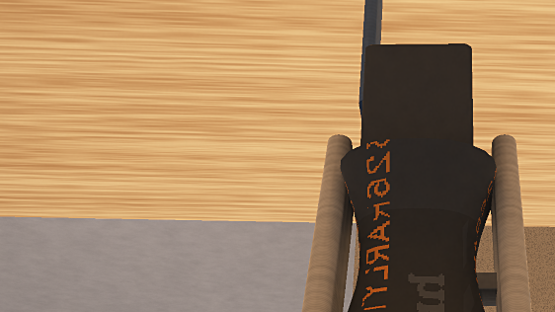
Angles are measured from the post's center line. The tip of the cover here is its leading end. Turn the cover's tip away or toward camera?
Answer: away
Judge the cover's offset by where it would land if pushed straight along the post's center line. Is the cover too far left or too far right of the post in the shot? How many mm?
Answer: Right, 7 mm
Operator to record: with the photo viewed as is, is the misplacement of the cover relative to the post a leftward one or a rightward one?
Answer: Rightward
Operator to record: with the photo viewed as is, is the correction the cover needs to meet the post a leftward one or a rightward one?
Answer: Leftward
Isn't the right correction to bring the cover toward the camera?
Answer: No
